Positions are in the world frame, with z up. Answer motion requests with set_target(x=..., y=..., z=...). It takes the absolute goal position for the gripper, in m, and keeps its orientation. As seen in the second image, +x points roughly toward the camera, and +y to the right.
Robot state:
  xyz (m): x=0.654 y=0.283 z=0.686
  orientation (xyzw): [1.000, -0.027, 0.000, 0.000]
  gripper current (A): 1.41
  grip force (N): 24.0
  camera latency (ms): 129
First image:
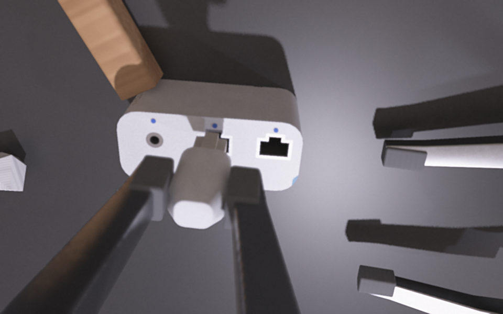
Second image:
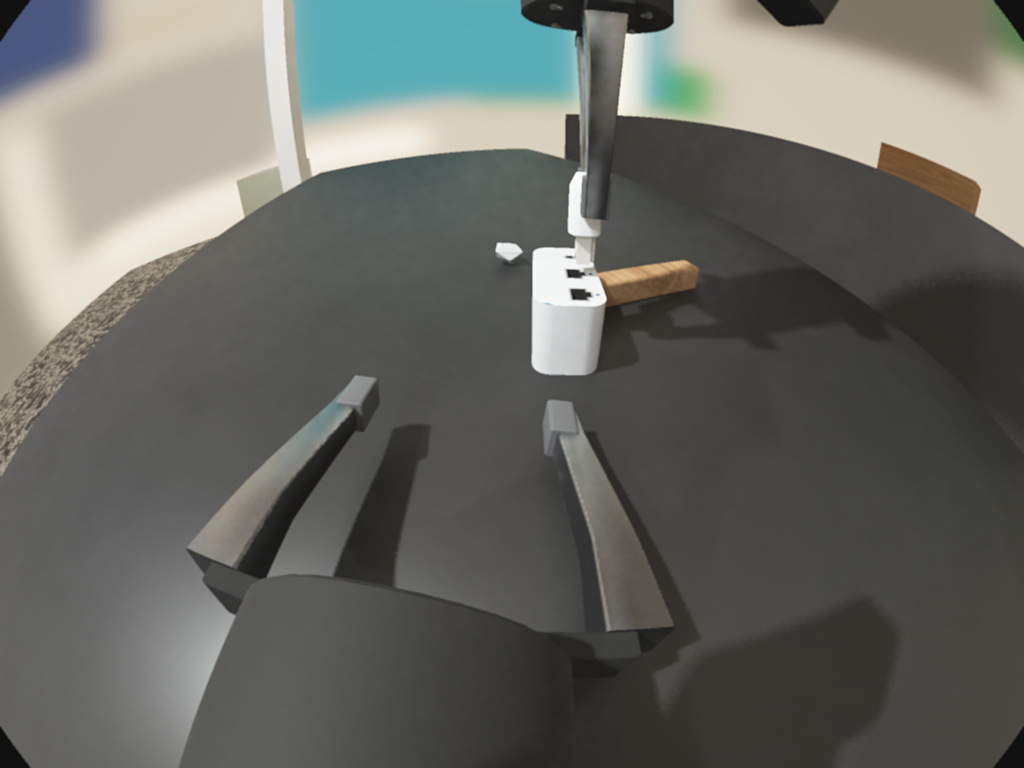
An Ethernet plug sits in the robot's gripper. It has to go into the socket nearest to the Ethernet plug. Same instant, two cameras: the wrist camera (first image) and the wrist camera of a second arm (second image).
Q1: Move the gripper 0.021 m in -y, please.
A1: set_target(x=0.654, y=0.262, z=0.686)
